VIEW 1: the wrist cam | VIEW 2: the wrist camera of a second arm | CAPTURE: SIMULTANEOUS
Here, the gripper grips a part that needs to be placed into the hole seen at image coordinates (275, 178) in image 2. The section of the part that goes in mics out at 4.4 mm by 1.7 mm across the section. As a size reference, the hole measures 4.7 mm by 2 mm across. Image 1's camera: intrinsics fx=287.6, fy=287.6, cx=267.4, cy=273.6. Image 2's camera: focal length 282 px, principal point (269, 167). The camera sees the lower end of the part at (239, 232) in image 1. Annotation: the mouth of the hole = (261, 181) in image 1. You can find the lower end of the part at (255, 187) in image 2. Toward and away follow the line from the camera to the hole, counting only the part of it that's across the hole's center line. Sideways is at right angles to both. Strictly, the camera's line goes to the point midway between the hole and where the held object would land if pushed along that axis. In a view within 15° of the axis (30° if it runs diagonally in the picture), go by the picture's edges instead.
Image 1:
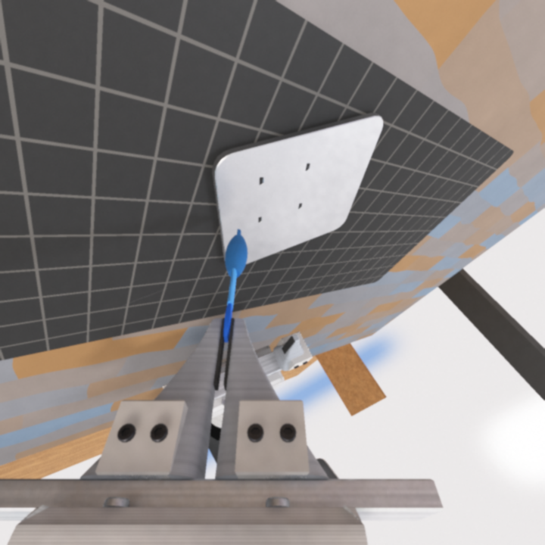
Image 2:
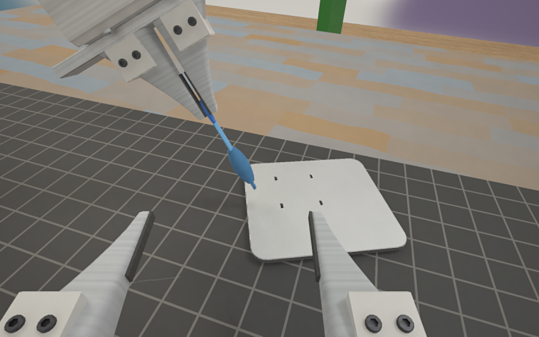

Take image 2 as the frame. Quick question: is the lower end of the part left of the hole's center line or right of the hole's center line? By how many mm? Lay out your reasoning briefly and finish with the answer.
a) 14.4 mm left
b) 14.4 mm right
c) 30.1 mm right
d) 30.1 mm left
Tip at (255, 187), hole at (275, 178)
Gap along the axis ≈ 10.1 mm
Pushed straight in, it lands at (255, 198)
Its miss has a component of 20.0 px left
Scale that way ≈ 1.39 px/mm
Offset = 20.0 / 1.39 = 14.4 mm
=> a

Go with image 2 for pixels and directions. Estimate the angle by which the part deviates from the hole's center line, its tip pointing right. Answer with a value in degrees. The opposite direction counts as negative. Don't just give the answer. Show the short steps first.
Tip at (255, 187)
50 mm back along its center line: (215, 123)
If it were straight, that would be at (255, 121)
The difference has a component of 42.3 px left
At about 1.75 px/mm, that's 42.3 / 1.75 = 24.2 mm
Its rear end leans asin(24.2 / 50) = 29° that way, so its tip points right
=> 29

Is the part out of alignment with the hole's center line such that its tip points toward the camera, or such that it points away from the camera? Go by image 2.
Toward

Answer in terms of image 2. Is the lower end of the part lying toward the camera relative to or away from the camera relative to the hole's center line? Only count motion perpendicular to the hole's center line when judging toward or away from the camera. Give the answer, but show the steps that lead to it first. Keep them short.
Image 2: tip at (255, 187), hole at (275, 178)
Image 1: tip at (239, 232), hole at (261, 181)
Let g be the gap along the axis, d the offset away from image 2's camera, and s the offset to the right in image 2
s ≈ -14.3 mm
In image 2 it looks -7.2 mm out along the axis: 0.75 g + 0.66 d + 0.03 s = -7.2
In image 1 it looks 13.2 mm out along the axis: 0.73 g - 0.54 d + 0.42 s = 13.2
Solving: g = 10.2 mm, d = -21.8 mm
=> Toward

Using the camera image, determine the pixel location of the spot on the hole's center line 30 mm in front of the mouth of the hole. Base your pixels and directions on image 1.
(291, 221)

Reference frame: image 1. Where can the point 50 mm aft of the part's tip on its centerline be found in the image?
(230, 305)

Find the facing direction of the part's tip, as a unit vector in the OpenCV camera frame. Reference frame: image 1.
[0.00, -0.68, 0.73]

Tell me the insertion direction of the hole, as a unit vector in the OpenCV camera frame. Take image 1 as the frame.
[-0.46, -0.76, 0.46]

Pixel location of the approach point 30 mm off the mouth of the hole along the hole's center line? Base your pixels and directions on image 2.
(277, 145)

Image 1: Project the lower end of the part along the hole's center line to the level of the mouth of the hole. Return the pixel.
(231, 219)

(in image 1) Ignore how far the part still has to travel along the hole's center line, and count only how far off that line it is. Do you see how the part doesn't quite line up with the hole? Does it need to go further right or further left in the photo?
It needs to go further right.

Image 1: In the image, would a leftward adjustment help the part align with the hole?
No
